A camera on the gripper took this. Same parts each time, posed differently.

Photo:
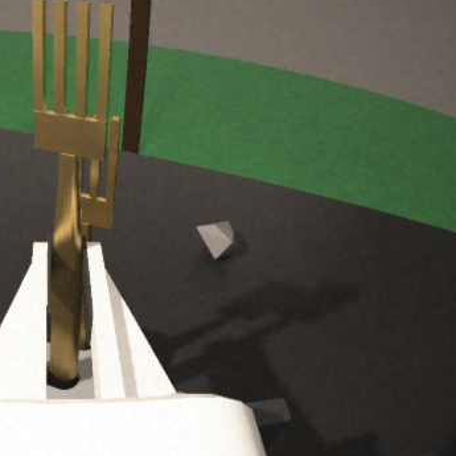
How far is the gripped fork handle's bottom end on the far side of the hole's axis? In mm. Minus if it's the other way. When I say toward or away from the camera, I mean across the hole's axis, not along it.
-0.8
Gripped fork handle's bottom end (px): (63, 376)
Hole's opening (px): (58, 374)

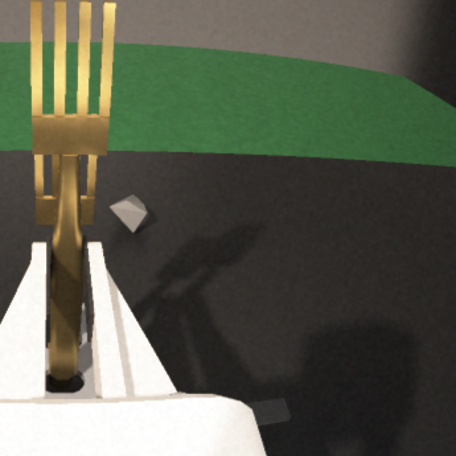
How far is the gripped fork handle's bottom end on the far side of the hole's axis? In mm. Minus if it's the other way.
1.8
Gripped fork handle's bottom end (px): (62, 376)
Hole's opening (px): (62, 380)

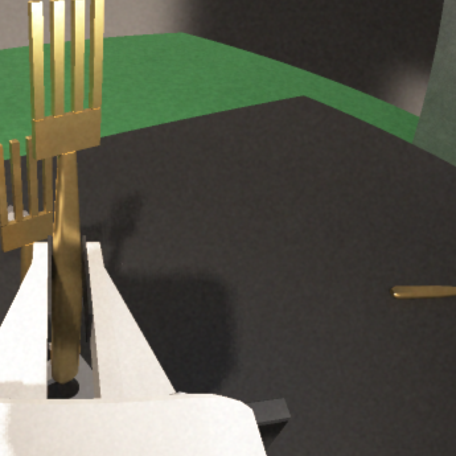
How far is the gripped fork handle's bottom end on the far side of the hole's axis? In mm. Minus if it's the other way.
-0.3
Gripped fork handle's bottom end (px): (65, 379)
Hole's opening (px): (58, 389)

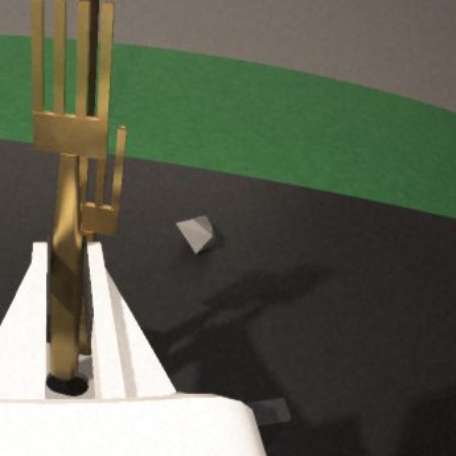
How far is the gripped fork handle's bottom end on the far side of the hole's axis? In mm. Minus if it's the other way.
0.5
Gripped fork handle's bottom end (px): (63, 376)
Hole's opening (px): (67, 382)

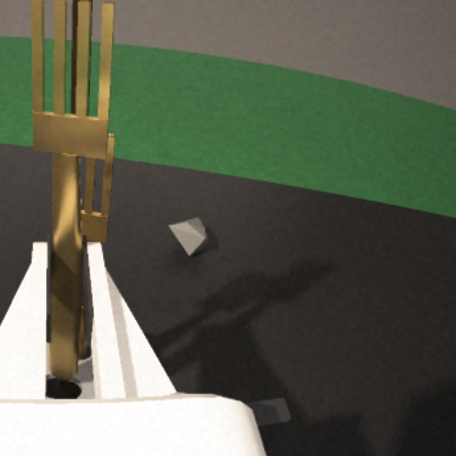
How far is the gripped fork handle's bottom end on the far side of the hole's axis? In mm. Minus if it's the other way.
1.5
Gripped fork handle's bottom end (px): (63, 376)
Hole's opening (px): (60, 387)

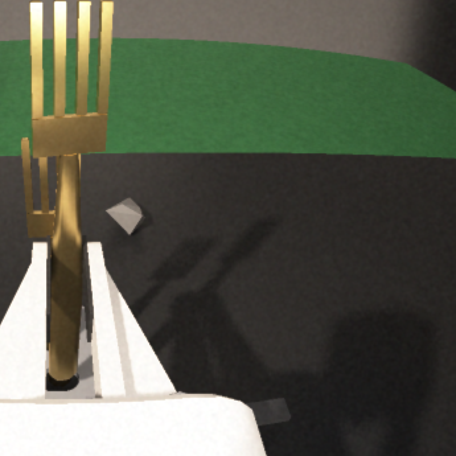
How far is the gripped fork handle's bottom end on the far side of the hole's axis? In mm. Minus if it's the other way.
-6.4
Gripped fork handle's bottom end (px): (63, 376)
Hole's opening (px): (58, 379)

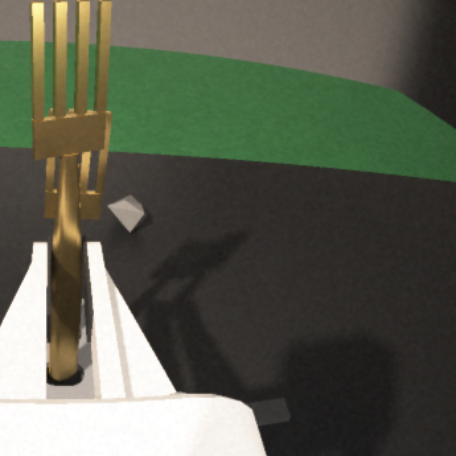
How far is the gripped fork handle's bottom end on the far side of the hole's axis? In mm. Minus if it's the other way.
-1.8
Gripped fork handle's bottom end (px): (63, 376)
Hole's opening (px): (62, 373)

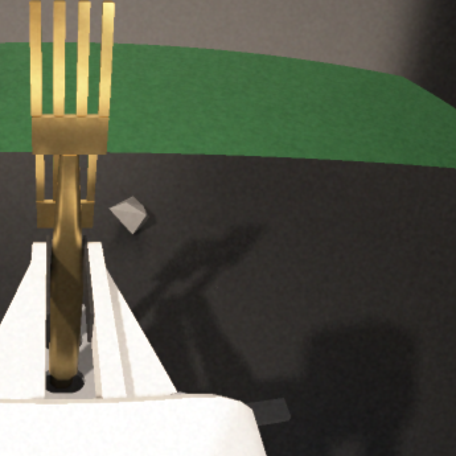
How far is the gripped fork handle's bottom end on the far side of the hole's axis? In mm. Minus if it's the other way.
0.0
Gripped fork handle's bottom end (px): (63, 376)
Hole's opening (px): (63, 380)
